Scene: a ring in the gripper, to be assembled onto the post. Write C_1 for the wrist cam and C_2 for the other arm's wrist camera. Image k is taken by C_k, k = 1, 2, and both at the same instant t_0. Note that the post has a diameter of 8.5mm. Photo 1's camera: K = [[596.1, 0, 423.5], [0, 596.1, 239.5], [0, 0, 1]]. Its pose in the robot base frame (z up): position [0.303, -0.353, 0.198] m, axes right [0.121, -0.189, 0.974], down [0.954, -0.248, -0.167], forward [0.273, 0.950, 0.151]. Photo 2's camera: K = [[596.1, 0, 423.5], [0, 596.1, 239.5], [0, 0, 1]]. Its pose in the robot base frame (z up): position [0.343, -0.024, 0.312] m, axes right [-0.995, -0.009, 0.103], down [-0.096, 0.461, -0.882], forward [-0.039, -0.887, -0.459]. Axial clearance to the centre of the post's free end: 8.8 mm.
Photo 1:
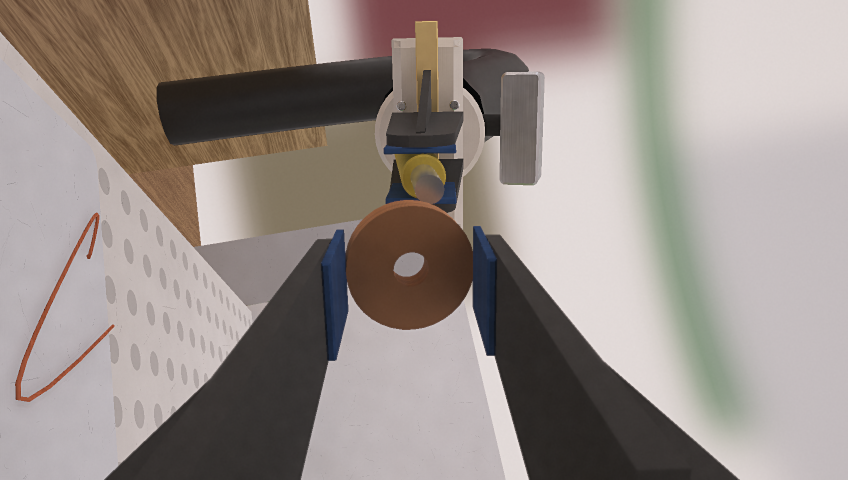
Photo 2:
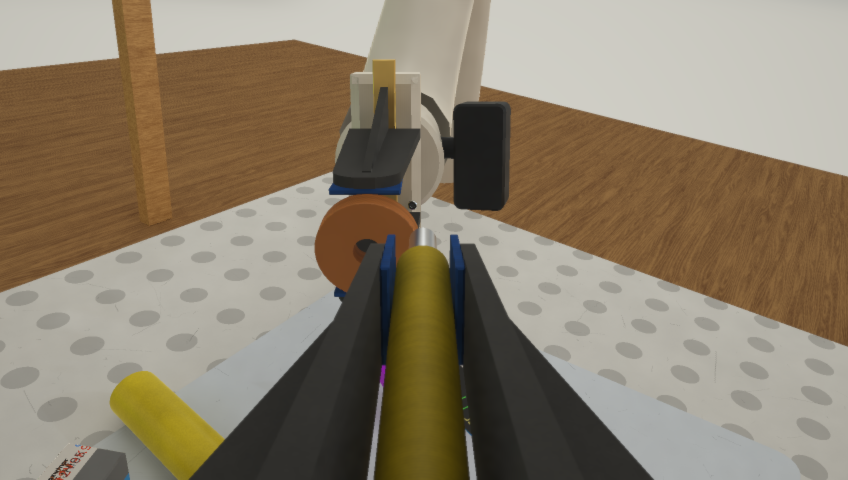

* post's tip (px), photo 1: (429, 189)
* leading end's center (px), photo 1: (407, 260)
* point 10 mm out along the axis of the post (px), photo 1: (432, 196)
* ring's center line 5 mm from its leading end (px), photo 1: (409, 265)
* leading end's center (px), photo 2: (367, 251)
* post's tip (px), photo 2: (422, 240)
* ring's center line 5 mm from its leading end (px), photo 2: (368, 245)
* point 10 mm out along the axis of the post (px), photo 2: (422, 229)
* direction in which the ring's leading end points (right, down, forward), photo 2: [0.00, 0.44, -0.90]
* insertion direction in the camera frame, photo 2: [0.00, 0.36, -0.93]
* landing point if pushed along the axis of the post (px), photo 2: (364, 262)
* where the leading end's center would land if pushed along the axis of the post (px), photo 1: (405, 251)
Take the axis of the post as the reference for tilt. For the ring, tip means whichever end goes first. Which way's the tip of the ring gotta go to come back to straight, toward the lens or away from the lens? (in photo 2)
Toward
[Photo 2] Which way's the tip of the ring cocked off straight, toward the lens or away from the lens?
Away
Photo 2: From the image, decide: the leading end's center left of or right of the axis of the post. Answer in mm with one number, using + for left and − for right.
17
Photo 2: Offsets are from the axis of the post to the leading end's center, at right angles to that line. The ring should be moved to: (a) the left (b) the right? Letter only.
b
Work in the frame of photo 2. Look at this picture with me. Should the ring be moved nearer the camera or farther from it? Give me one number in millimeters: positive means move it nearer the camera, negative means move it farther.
+10 mm
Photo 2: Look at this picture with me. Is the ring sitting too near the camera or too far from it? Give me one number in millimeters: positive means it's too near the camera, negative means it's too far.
-10 mm
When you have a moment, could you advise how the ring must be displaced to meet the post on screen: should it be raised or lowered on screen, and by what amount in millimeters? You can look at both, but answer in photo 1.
Raised, 18 mm
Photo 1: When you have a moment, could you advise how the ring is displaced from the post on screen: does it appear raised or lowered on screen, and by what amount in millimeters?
Lowered, 18 mm
